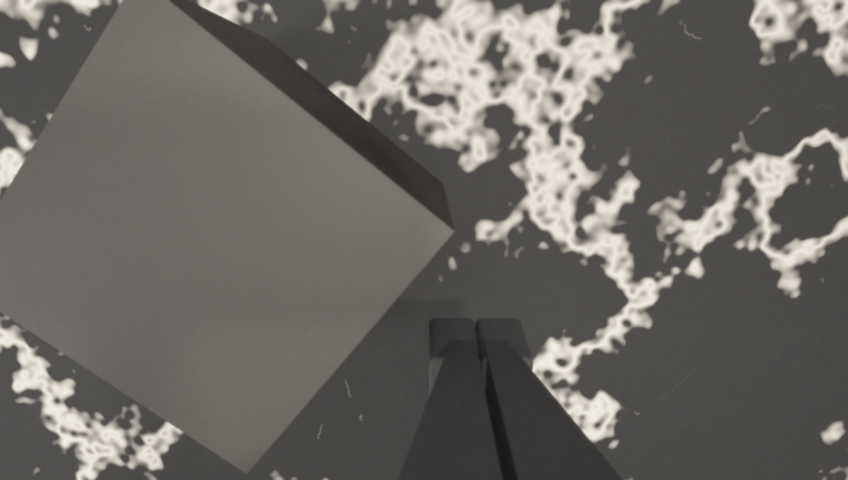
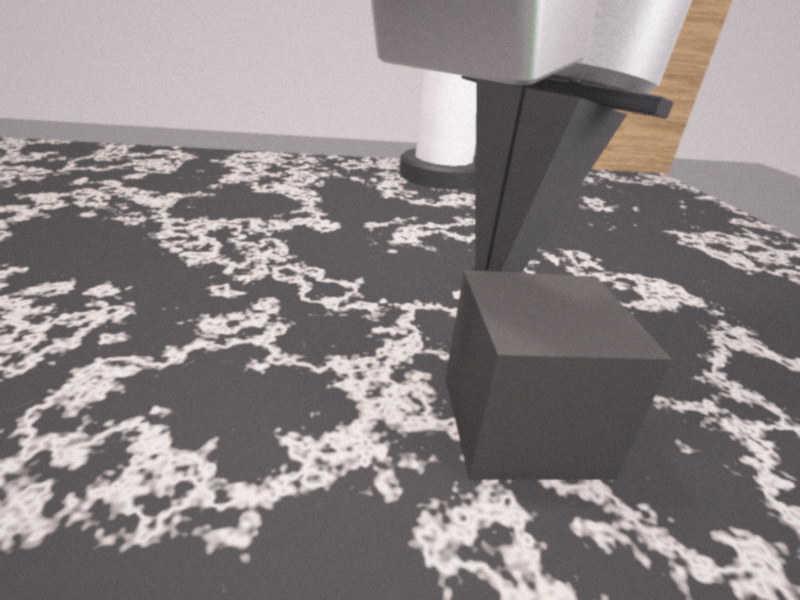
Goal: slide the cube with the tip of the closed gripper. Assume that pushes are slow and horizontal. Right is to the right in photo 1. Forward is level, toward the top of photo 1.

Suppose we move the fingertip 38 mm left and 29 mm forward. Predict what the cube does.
It slides, and turns counterclockwise by about 15° (seen from above).
